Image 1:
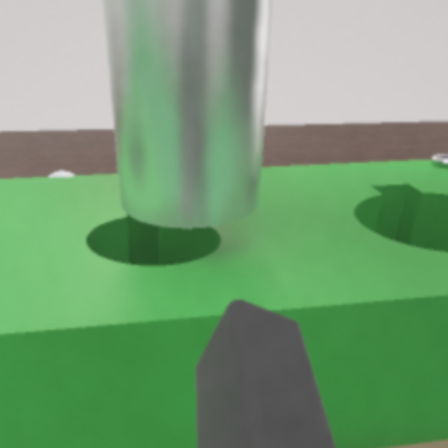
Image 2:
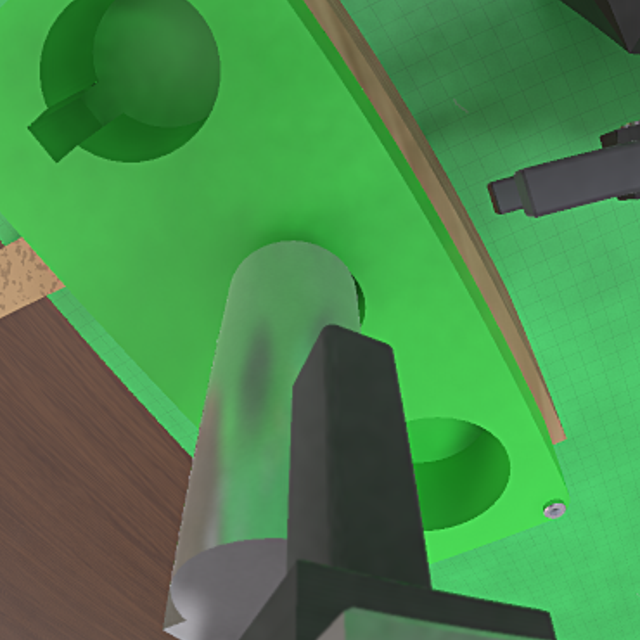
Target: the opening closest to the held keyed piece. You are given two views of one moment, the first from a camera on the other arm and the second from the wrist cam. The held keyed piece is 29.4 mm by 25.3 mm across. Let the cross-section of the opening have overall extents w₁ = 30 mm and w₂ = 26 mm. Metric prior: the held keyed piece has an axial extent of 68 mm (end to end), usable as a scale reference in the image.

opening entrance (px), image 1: (153, 238)
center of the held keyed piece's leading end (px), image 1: (190, 199)
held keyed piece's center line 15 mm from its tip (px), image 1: (188, 108)
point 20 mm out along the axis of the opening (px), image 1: (151, 122)
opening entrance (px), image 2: (304, 308)
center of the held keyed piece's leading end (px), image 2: (292, 298)
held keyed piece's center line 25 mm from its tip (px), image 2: (288, 374)
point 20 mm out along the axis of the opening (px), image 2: (298, 362)
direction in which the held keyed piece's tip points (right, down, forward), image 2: [0.00, -0.64, 0.77]
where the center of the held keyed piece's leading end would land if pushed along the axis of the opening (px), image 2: (295, 280)
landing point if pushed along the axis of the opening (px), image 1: (189, 239)

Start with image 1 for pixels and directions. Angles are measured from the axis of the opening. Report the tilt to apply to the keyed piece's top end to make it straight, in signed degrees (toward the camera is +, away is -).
-3°

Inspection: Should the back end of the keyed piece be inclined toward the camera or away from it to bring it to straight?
The back end should be inclined 3° away from the camera.

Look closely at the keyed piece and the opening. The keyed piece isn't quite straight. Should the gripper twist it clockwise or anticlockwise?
clockwise

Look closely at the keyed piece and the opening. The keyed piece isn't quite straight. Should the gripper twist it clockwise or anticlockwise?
clockwise

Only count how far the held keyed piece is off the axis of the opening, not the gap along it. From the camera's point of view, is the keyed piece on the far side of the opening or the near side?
The near side

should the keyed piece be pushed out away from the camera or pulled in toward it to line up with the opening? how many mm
pushed out away from the camera, 0.7 mm

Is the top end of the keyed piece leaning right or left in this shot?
Left.

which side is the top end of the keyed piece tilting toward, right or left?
left

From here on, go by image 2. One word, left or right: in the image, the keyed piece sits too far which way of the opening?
left

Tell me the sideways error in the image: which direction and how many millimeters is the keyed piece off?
Left, 2.8 mm
